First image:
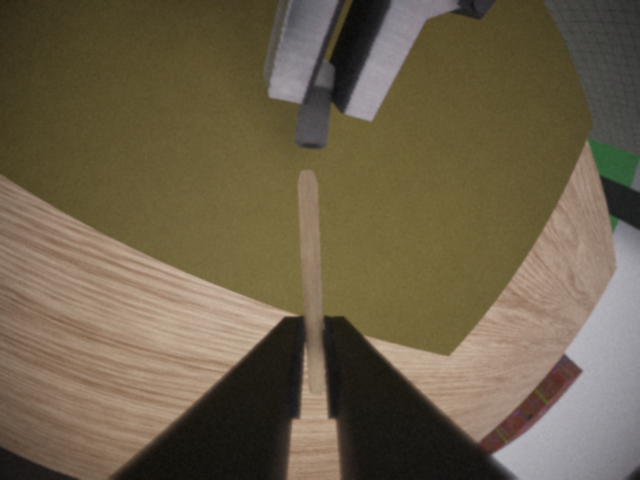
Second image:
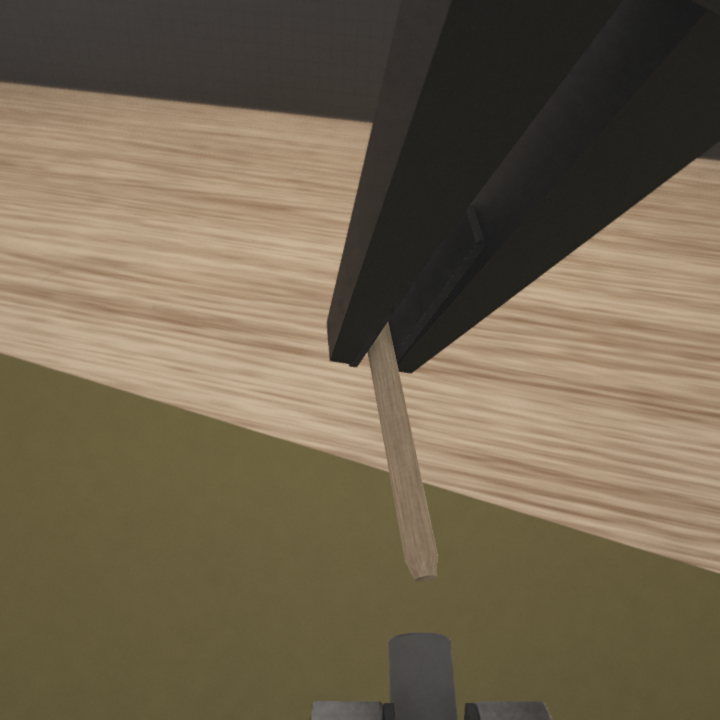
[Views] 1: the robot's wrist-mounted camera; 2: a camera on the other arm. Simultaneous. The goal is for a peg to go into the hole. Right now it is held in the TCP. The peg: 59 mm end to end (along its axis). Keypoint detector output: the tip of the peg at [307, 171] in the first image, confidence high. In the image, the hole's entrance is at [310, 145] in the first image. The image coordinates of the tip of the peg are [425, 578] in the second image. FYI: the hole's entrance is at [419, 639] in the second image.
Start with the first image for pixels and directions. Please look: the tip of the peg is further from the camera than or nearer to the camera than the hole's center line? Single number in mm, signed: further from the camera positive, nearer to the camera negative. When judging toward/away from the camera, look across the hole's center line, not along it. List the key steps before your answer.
The first image: leading end at [307, 171], hole at [310, 145]
The second image: leading end at [425, 578], hole at [419, 639]
Let g be the gap along the axis, d the offset away from the first image's camera, and s the offset to the right in the first image
s ≈ -0.1 mm
In the first image it looks 6.2 mm out along the axis: 0.97 g + 0.23 d = 6.2
In the second image it looks 1.3 mm across the axis (right is positive): -0.43 d - 0.9 s = 1.3
Solving: g = 7.1 mm, d = -2.8 mm
=> -2.8
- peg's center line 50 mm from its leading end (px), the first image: [315, 363]
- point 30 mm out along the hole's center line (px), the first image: [297, 263]
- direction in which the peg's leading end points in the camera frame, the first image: [-0.04, -1.00, -0.07]
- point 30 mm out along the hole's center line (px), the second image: [407, 441]
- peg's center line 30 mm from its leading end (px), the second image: [388, 392]
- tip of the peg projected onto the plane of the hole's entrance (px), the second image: [429, 634]
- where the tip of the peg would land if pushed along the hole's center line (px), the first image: [310, 143]
